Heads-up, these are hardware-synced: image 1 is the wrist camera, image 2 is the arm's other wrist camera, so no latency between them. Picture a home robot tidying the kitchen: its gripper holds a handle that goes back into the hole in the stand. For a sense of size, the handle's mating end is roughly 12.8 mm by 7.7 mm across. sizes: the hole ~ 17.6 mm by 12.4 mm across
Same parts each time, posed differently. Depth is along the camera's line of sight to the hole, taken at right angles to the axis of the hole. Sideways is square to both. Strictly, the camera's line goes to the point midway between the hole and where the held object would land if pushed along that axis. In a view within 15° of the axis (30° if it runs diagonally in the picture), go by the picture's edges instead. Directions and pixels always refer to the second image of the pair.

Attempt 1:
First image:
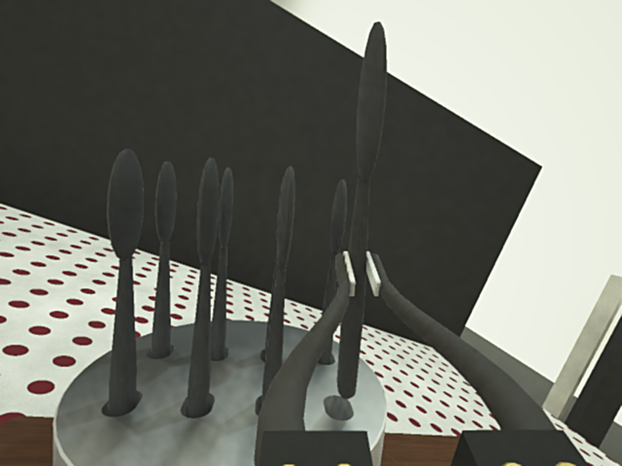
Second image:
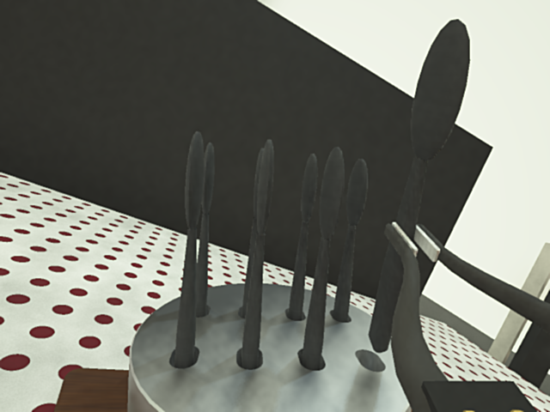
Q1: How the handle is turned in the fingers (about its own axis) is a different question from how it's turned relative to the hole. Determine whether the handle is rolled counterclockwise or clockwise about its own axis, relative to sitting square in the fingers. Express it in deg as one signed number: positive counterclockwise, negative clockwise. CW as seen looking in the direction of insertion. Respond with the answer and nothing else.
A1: 0

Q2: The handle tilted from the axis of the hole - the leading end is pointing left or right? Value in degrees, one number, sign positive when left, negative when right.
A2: +3

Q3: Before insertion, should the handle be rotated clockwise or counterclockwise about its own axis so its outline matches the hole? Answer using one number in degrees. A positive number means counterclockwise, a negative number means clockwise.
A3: +4

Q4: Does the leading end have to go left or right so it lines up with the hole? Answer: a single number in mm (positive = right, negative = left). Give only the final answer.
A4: -2.2
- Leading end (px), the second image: (376, 346)
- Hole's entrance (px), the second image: (369, 360)

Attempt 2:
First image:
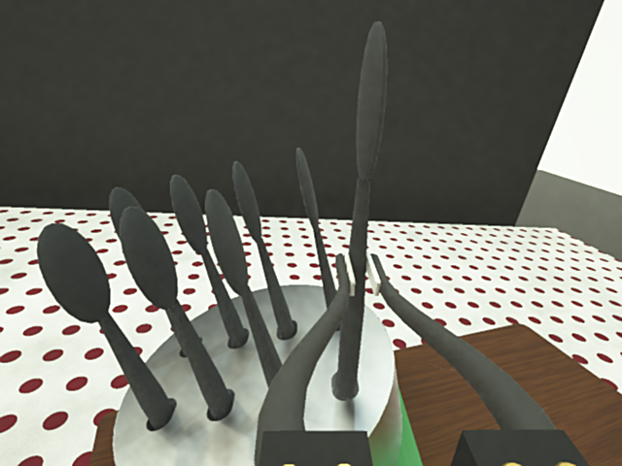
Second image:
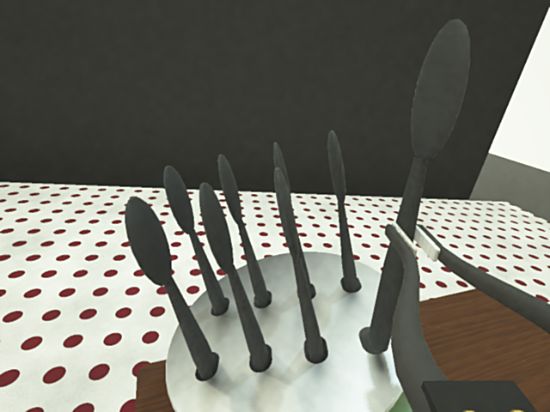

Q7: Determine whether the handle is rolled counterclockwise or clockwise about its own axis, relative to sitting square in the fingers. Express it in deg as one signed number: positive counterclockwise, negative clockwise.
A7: 0

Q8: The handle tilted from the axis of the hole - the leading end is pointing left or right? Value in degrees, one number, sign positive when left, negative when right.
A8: +12

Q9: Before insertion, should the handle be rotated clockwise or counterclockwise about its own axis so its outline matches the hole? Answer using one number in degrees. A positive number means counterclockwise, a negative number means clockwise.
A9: 0

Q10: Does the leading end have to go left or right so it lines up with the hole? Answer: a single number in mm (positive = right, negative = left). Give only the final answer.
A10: -1.9
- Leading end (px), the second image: (376, 346)
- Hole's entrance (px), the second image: (372, 339)

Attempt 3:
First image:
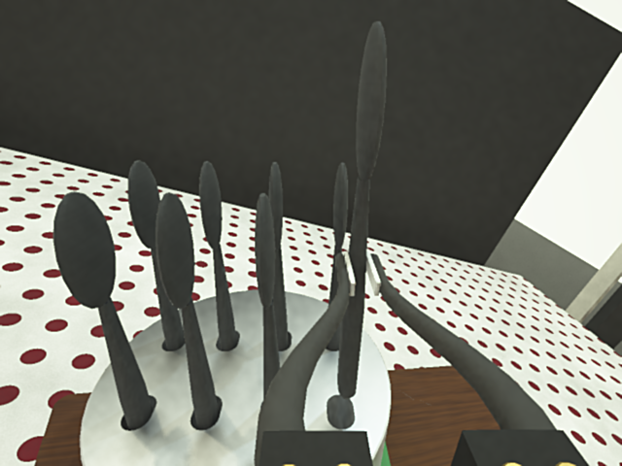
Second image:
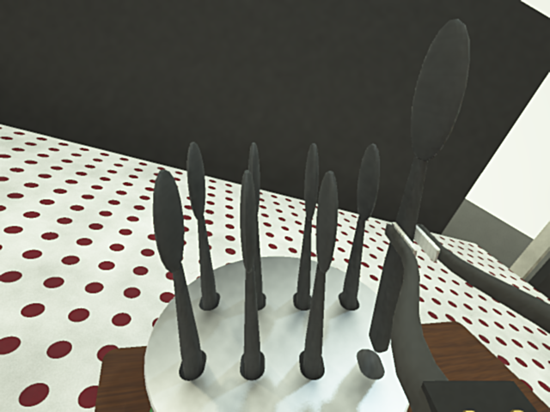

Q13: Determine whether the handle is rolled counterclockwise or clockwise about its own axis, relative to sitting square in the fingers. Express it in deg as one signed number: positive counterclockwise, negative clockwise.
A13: 0

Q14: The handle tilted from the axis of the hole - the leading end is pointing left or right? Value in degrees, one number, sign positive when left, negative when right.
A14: 0

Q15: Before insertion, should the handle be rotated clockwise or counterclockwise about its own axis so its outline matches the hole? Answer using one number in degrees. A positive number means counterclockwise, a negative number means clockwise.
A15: 0

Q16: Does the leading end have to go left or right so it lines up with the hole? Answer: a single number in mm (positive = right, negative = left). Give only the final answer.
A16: -1.2
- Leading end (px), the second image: (376, 346)
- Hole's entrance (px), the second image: (370, 363)

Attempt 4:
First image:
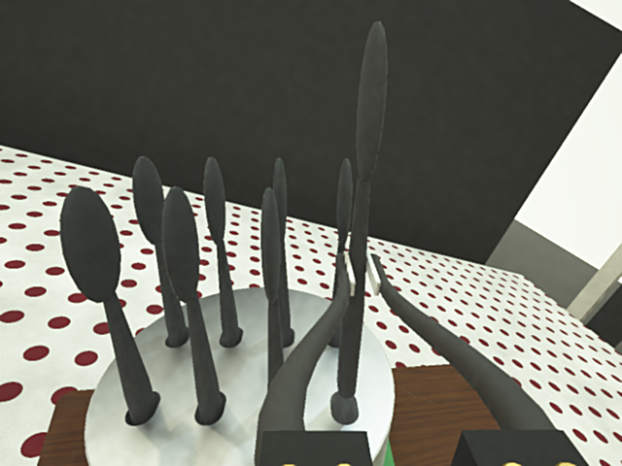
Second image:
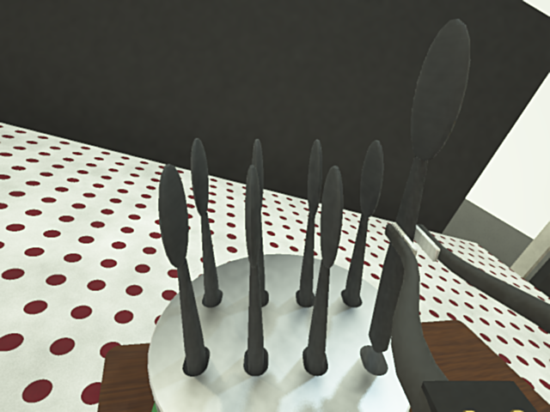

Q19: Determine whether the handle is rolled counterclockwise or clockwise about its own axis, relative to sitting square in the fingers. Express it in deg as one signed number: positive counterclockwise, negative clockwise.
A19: 0

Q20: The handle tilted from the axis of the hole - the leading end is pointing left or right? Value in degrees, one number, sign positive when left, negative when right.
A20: 0

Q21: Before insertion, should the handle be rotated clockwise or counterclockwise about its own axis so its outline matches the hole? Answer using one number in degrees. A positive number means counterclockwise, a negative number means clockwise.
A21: 0

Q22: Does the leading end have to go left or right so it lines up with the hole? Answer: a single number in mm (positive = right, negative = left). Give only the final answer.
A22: 0.0
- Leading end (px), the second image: (376, 346)
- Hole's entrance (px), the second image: (373, 359)

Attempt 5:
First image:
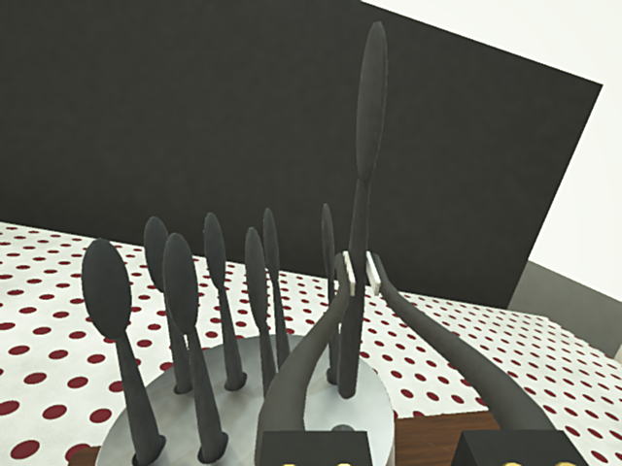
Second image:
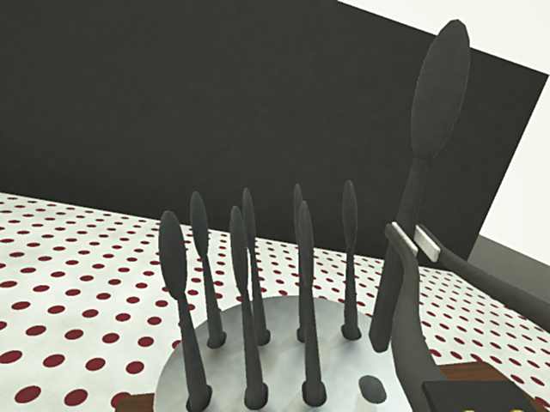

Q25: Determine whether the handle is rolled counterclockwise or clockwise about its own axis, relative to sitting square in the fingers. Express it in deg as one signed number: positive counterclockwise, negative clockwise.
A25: 0

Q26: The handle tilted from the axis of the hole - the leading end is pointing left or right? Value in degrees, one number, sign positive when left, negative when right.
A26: +8

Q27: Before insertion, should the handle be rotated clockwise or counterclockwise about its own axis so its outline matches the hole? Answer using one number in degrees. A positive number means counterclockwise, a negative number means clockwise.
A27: -1

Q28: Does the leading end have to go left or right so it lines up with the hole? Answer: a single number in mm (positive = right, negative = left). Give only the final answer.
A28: -1.9
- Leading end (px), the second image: (376, 346)
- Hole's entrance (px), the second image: (372, 388)
